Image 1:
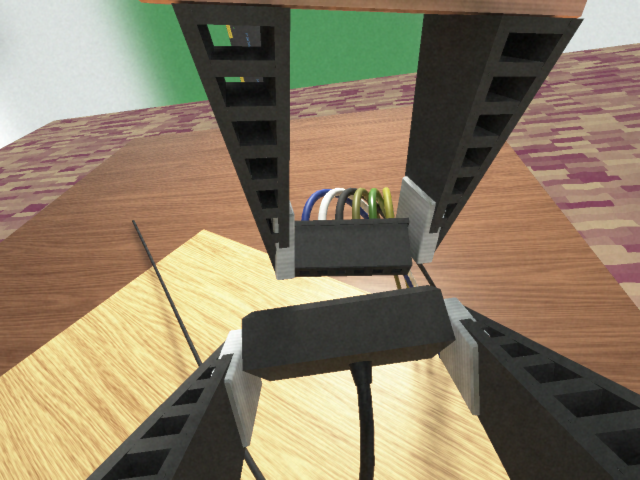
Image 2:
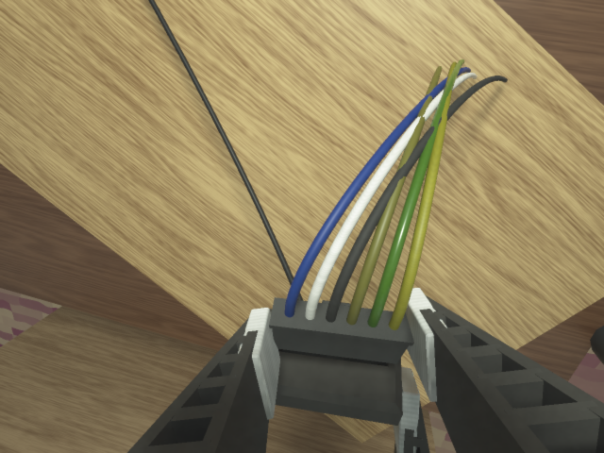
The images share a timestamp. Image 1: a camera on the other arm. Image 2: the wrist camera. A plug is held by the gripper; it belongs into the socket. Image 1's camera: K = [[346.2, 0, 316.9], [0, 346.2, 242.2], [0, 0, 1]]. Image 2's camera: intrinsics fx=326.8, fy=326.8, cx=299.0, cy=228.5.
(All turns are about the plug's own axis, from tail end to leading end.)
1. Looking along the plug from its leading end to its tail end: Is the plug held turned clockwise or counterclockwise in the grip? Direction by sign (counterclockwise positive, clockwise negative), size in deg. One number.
11

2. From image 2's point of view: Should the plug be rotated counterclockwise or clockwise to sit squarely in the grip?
Counterclockwise

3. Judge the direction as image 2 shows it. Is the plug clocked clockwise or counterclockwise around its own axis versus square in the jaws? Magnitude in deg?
Clockwise, 11°

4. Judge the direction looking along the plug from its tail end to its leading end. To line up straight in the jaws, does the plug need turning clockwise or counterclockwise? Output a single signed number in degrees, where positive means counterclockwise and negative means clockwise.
11
